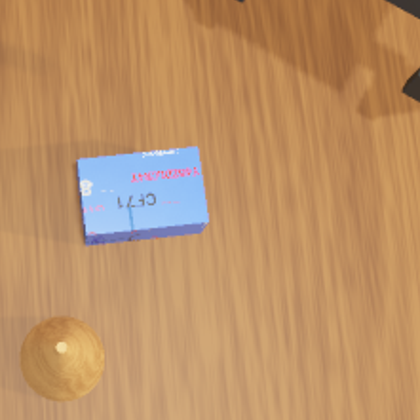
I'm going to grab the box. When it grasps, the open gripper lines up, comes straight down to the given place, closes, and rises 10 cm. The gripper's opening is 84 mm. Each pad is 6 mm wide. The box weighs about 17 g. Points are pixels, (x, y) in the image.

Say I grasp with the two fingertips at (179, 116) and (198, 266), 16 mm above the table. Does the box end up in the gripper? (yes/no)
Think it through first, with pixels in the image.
Way in: clear.
The fingers overlap it by 10 mm from their tips.
Width at the pads: 41 mm
Once gripped, the pads press on it head-on.
Weight: about 17 g
Center of mass: (140, 197), 26 mm horizontally from the middle of where it's gripped
The pads can hold that.
Answer: yes
